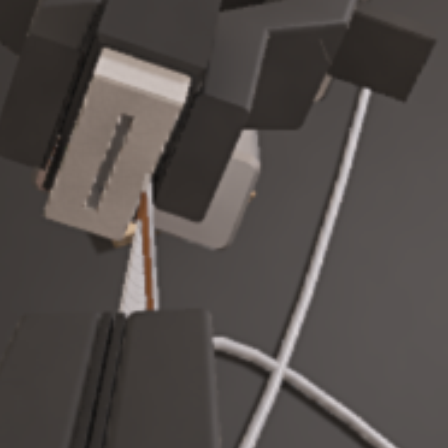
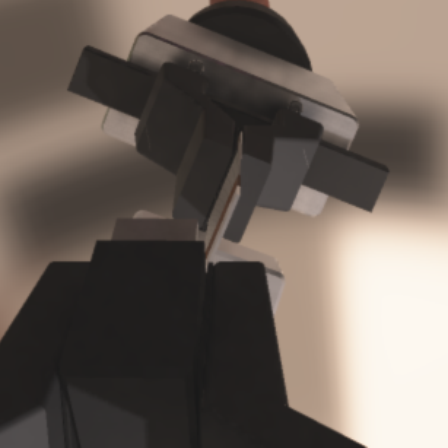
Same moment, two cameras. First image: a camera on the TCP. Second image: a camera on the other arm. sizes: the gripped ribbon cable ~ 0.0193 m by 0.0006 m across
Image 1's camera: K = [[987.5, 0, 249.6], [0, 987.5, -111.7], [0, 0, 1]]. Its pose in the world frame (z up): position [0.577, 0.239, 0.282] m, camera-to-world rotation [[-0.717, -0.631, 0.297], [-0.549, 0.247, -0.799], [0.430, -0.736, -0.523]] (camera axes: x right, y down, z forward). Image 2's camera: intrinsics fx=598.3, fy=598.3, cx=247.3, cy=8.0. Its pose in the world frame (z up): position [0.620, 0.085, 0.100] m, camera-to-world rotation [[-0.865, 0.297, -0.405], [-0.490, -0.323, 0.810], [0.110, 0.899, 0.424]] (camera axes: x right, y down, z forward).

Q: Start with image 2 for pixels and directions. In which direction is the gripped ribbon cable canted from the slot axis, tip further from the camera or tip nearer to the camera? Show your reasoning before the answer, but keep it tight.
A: Tip at (218, 242)
20 mm back along its center line: (223, 198)
If it were straight, that would be at (223, 166)
The difference has a component of 26.7 px further from the camera
At about 3.59 px/mm, that's 26.7 / 3.59 = 7.4 mm
Its back end leans asin(7.4 / 20) = 22° that way, so its tip points nearer to the camera
=> Nearer

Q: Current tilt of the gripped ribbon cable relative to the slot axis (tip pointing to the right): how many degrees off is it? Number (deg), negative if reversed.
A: -2

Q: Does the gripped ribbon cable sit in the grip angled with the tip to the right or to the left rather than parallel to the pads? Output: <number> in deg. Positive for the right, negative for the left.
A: 0

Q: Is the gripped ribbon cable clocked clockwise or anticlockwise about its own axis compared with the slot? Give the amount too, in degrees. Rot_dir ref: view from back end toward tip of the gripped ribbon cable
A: 22° anticlockwise

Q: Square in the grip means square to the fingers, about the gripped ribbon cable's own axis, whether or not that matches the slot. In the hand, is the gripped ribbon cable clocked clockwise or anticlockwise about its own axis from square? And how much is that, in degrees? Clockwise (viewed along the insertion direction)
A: 0°

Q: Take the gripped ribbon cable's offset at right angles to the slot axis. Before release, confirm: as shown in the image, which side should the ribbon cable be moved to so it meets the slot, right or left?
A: Left

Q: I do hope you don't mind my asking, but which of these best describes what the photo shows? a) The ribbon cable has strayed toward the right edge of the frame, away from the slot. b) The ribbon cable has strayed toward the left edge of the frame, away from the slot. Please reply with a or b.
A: a

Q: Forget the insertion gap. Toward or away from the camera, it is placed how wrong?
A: Too far away from the camera

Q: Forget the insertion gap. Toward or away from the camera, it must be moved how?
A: Toward the camera
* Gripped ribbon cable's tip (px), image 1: (152, 247)
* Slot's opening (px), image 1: (108, 165)
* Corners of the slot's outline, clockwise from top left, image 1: (122, 114), (134, 118), (95, 211), (84, 207)
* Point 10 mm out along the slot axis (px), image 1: (89, 228)
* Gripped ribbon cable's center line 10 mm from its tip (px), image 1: (143, 300)
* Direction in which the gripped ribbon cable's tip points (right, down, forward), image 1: [0.00, -0.22, 0.98]
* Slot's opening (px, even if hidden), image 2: (164, 287)
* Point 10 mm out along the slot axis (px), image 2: (172, 237)
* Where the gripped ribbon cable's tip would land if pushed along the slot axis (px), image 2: (213, 308)
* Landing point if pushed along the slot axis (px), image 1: (172, 160)
